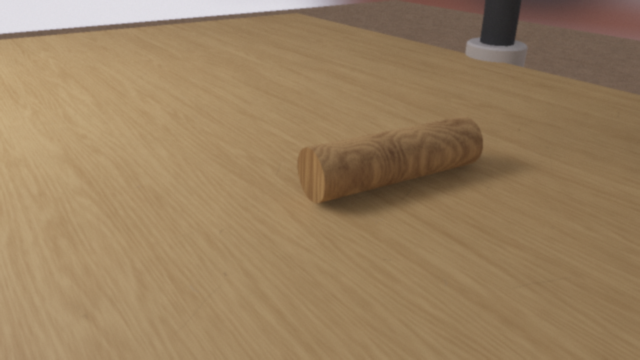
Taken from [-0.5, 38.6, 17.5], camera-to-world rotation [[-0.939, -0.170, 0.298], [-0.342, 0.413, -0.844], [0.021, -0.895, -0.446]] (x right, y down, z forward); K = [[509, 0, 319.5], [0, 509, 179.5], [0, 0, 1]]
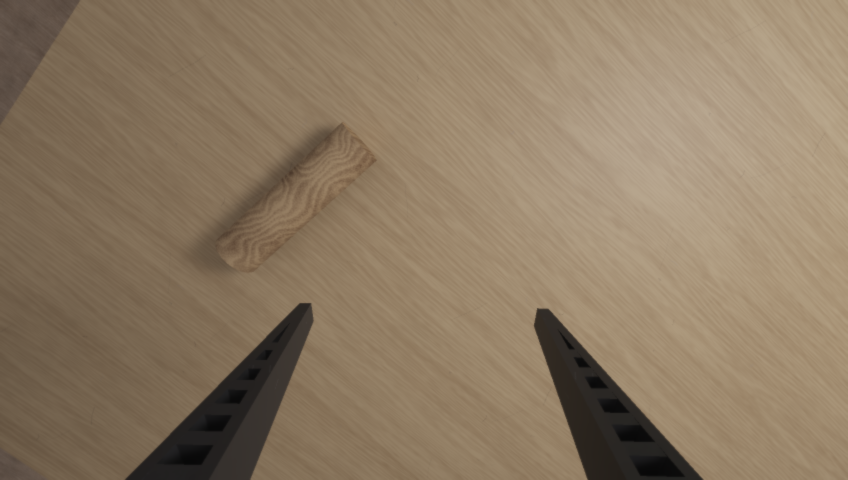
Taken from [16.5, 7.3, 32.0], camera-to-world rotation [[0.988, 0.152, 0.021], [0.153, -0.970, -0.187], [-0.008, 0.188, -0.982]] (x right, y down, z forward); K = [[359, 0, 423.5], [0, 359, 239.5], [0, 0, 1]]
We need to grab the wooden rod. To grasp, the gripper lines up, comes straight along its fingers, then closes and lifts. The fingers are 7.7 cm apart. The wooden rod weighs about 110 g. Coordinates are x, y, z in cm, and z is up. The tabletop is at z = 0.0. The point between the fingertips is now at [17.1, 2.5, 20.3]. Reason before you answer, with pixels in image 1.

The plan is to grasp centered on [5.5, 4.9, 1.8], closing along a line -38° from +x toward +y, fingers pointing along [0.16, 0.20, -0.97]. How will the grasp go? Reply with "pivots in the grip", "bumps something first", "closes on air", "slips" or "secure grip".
Open fingertips: [364, 149] and [432, 188]
Their height above the table: 1.8 cm
Way in: clear.
The fingers overlap it by 2.3 cm from their tips.
Width at the pads: 3.9 cm
Once gripped, the pads press on it head-on.
Weight: about 110 g
Center of mass: [394, 156]
The pads can hold that.
Answer: secure grip
